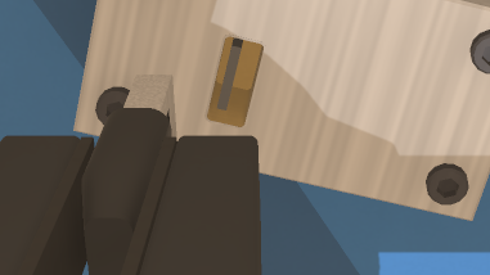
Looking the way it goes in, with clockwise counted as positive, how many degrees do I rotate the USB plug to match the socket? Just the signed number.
+15

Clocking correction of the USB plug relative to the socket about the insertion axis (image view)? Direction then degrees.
CW 15 deg

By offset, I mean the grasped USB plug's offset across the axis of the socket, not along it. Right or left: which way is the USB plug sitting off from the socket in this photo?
left

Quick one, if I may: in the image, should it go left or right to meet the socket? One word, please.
right
